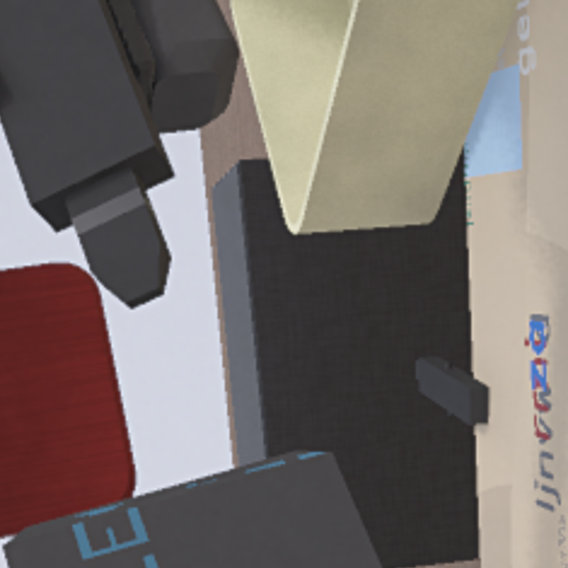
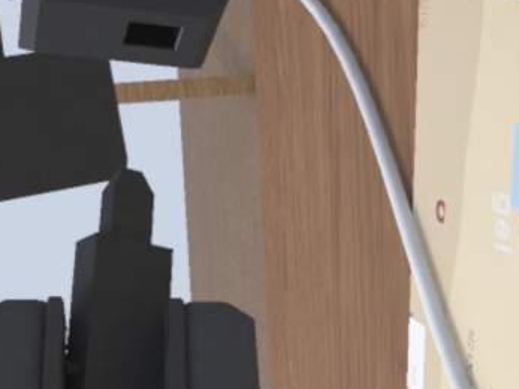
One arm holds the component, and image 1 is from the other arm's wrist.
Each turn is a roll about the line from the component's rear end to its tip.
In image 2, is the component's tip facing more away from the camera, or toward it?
Away
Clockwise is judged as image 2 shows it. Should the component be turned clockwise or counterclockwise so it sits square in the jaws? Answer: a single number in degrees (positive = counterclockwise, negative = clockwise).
29
